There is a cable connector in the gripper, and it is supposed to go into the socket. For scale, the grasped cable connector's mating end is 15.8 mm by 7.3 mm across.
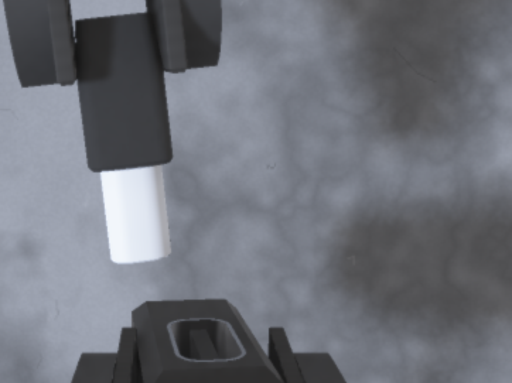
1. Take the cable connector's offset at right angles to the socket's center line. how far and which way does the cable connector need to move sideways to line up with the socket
8.2 mm right
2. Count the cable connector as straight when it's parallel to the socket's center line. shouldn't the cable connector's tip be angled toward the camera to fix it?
yes
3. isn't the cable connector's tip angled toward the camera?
no
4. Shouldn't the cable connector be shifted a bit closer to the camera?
Yes
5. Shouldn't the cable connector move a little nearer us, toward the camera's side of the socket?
Yes
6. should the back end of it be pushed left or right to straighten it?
right
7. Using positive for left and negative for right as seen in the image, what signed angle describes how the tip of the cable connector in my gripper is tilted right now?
-6°
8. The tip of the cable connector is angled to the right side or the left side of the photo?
It is angled to the right side.
